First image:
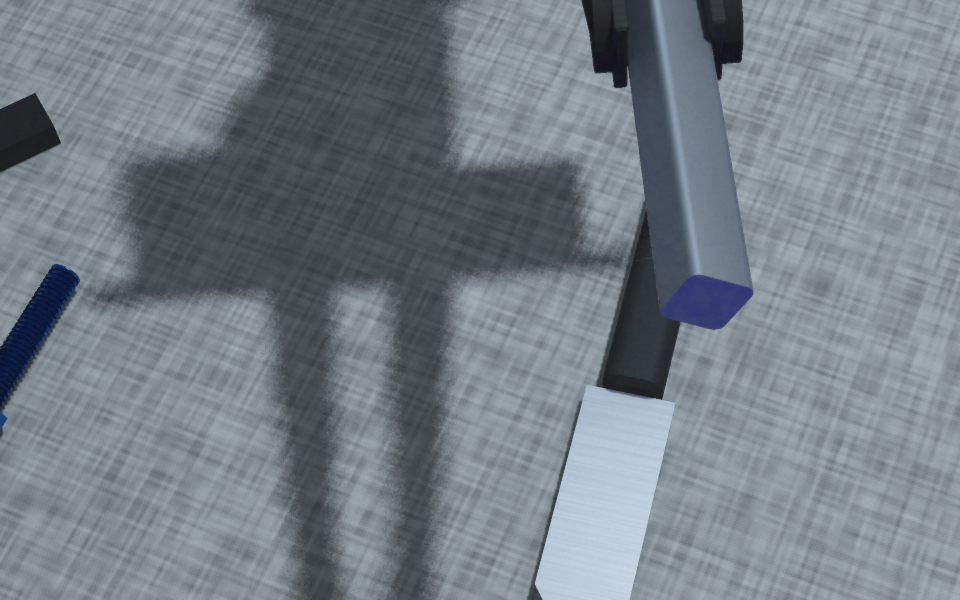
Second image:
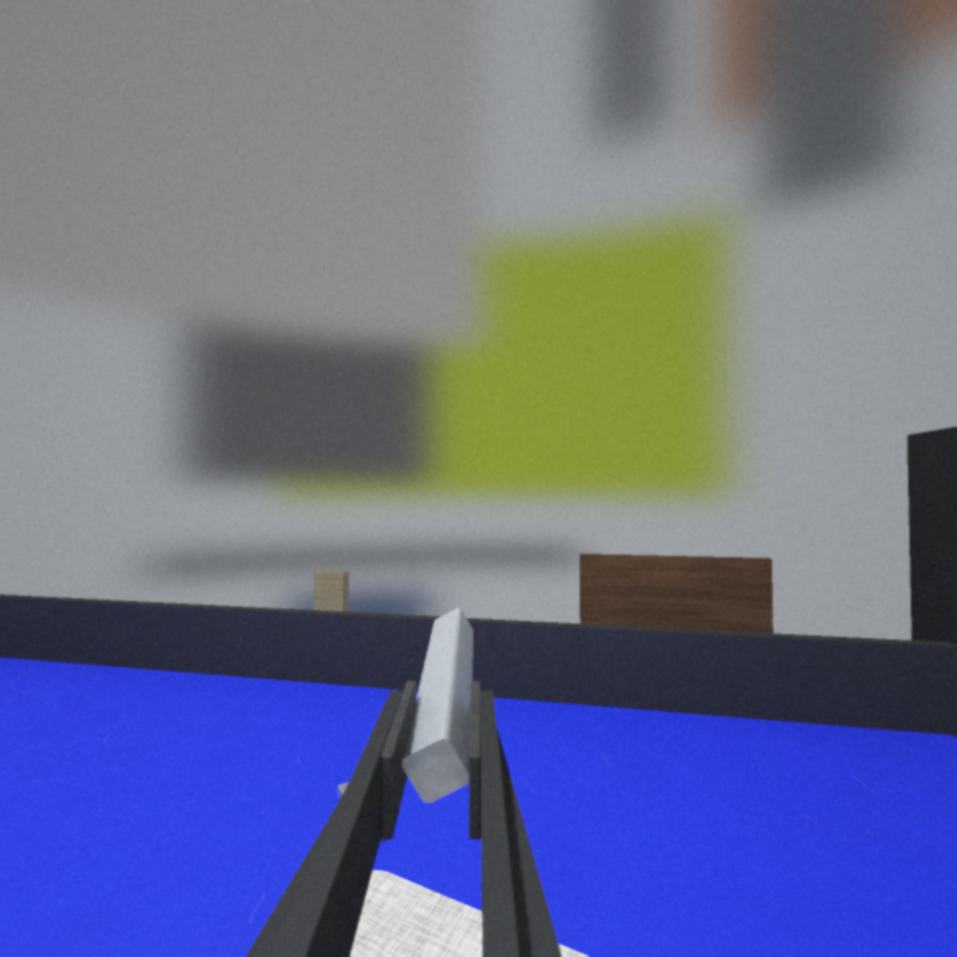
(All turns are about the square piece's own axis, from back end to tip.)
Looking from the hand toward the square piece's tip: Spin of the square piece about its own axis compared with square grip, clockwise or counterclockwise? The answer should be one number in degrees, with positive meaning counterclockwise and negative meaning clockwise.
29
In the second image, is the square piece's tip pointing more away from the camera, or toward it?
Away
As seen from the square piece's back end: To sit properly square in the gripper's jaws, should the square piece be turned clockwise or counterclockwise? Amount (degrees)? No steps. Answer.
Clockwise, 29°
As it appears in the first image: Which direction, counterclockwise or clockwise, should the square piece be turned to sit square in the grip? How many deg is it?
Counterclockwise, 29°
